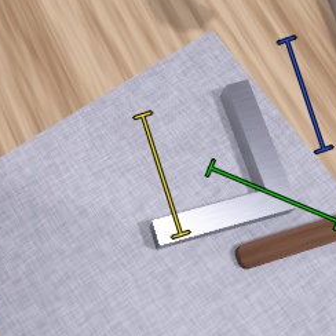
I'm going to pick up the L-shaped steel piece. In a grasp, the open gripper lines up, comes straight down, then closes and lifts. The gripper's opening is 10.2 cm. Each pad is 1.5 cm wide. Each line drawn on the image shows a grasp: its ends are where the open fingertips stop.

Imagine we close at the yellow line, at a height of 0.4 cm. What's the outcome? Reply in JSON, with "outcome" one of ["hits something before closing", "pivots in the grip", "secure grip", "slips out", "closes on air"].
{"outcome": "hits something before closing"}
